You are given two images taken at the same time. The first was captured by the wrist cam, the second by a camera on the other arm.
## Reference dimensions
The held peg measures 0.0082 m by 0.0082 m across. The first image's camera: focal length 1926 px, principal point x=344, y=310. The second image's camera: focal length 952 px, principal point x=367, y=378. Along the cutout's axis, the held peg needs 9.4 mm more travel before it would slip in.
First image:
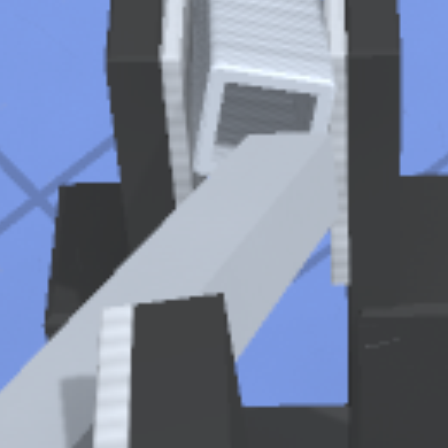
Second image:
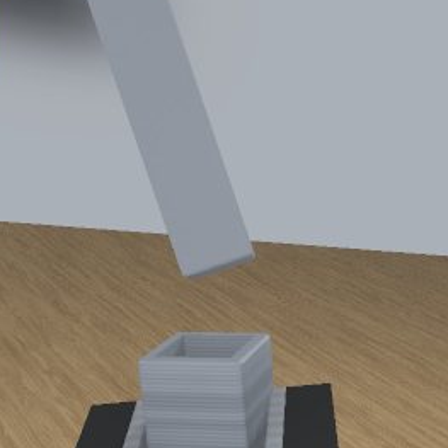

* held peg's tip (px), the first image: x=294, y=173
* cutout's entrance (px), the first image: x=263, y=129
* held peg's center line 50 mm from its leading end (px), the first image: x=135, y=366
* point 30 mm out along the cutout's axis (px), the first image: x=276, y=291
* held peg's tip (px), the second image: x=221, y=268
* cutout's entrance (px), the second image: x=205, y=345
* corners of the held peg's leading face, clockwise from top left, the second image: x=183, y=277, x=252, y=254, x=256, y=259, x=191, y=280
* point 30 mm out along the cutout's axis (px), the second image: x=180, y=85
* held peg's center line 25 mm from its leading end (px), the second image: x=150, y=60
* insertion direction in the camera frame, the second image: [0.04, 0.95, 0.31]
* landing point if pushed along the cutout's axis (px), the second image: x=227, y=344
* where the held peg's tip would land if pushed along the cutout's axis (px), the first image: x=289, y=127

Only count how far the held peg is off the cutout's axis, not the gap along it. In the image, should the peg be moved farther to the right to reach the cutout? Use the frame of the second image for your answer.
No

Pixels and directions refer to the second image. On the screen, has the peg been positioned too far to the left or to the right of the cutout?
It has been positioned too far to the right.

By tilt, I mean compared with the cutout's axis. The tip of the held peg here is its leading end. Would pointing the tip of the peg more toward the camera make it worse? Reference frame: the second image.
Yes

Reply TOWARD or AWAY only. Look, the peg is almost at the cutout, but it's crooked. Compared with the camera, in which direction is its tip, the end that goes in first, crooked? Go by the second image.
TOWARD

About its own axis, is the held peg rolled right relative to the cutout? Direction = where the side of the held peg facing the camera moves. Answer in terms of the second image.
yes

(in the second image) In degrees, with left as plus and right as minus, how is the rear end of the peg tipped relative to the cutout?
+14°

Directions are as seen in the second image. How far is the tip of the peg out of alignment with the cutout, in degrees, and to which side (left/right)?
14 degrees, right
